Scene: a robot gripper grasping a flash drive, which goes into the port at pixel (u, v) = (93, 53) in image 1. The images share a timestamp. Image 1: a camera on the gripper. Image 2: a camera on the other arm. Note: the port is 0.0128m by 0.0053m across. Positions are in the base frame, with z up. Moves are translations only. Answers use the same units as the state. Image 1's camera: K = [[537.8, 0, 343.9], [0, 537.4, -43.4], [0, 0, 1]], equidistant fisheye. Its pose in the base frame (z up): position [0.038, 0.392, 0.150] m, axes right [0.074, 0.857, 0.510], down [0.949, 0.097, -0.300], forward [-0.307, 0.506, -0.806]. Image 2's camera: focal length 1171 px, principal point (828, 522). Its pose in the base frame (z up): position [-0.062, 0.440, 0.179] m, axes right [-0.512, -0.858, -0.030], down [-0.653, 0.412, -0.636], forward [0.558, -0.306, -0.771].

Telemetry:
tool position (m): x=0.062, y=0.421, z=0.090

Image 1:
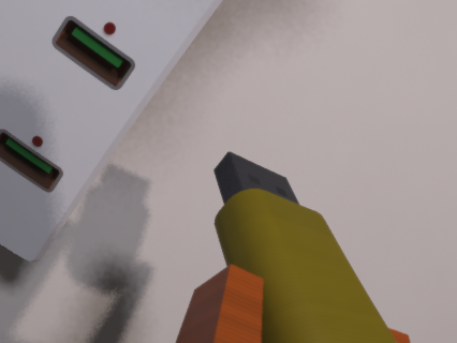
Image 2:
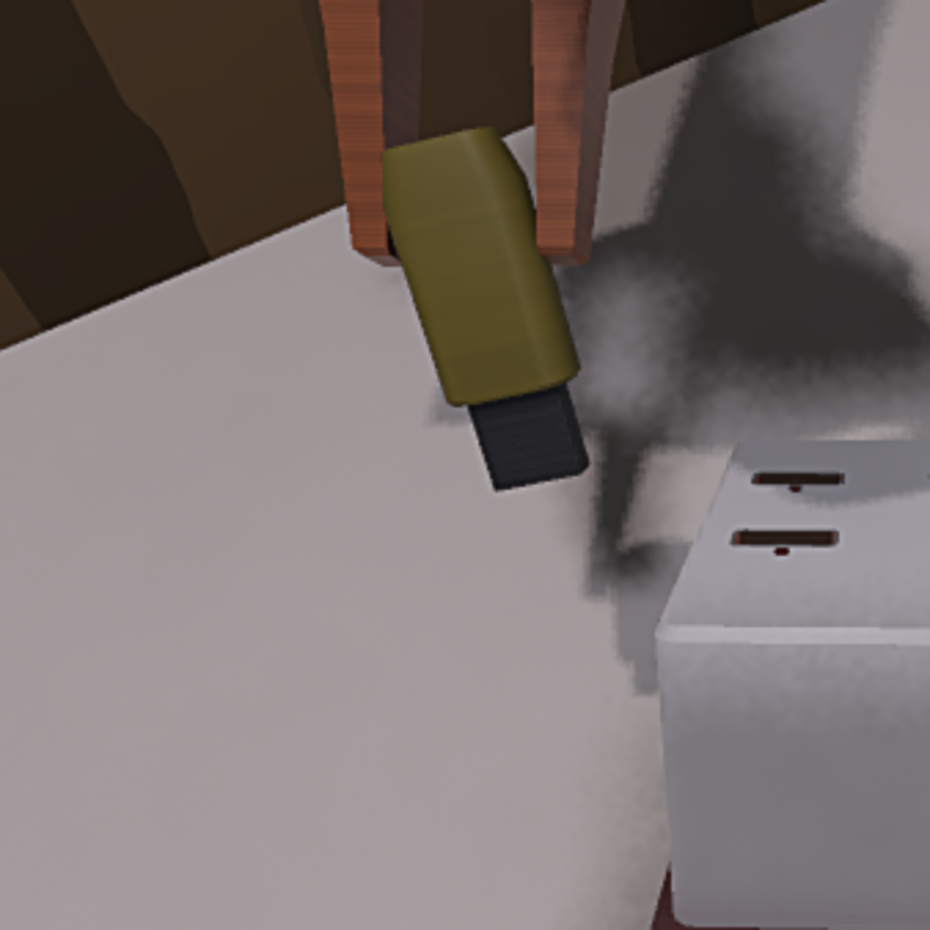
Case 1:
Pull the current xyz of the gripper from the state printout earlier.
x=0.062, y=0.421, z=0.090
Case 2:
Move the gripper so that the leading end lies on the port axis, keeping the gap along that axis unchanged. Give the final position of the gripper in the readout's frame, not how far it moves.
x=0.046, y=0.394, z=0.090
